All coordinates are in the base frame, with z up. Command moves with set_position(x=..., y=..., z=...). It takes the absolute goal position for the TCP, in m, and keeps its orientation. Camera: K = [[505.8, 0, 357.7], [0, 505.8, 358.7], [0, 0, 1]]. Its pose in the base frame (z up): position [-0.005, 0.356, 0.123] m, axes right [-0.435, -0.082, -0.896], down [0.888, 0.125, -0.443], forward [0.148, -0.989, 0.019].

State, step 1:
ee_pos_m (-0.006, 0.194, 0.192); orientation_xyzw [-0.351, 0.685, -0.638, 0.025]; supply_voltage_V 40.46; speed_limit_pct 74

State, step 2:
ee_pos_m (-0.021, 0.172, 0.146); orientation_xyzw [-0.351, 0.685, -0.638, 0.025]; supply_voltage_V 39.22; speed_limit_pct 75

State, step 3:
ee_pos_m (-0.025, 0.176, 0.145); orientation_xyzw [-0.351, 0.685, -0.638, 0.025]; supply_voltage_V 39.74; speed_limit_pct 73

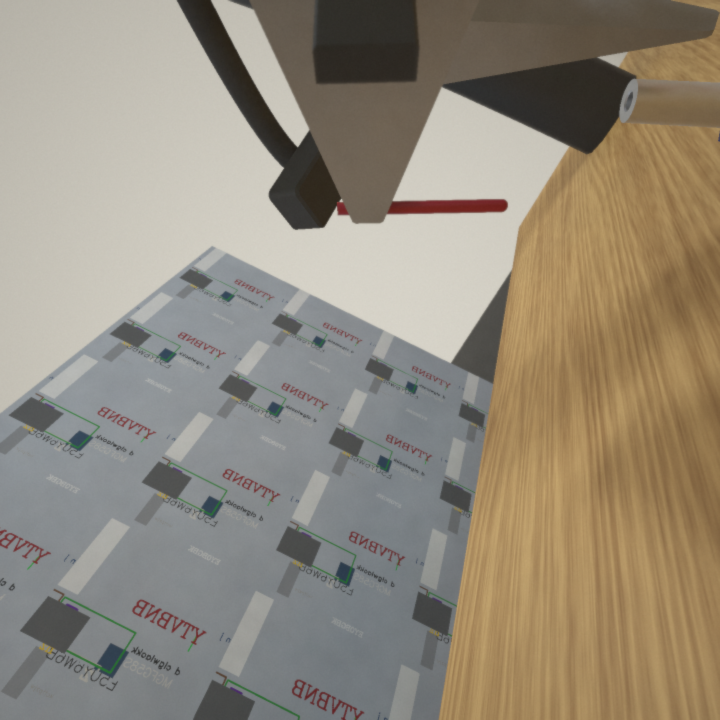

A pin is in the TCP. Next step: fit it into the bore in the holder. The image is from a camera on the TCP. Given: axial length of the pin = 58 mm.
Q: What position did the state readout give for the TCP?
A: (-0.025, 0.176, 0.145)

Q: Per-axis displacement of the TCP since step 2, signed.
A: (-0.004, 0.004, -0.001)

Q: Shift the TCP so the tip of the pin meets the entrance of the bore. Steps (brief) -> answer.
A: Now at (-0.025, 0.176, 0.145)
Move by (-0.051, -0.011, -0.022)
x: -0.025 - 0.051 = -0.076
y: 0.176 - 0.011 = 0.165
z: 0.145 - 0.022 = 0.123
Answer: set_position(x=-0.076, y=0.165, z=0.123)

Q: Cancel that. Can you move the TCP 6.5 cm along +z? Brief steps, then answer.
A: Now at (-0.025, 0.176, 0.145)
Move by (0.000, 0.000, 0.065)
x: -0.025 + 0.000 = -0.025
y: 0.176 + 0.000 = 0.176
z: 0.145 + 0.065 = 0.210
Answer: set_position(x=-0.025, y=0.176, z=0.210)
